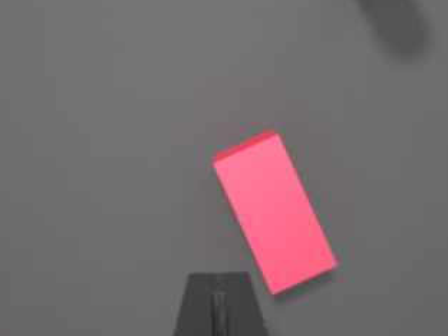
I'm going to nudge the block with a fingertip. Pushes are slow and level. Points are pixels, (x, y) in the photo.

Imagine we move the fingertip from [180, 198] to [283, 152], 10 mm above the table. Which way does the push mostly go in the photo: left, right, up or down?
right

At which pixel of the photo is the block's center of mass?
[271, 207]

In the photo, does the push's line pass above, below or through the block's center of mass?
Above it

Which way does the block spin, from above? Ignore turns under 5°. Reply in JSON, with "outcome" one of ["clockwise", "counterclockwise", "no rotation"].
{"outcome": "clockwise"}
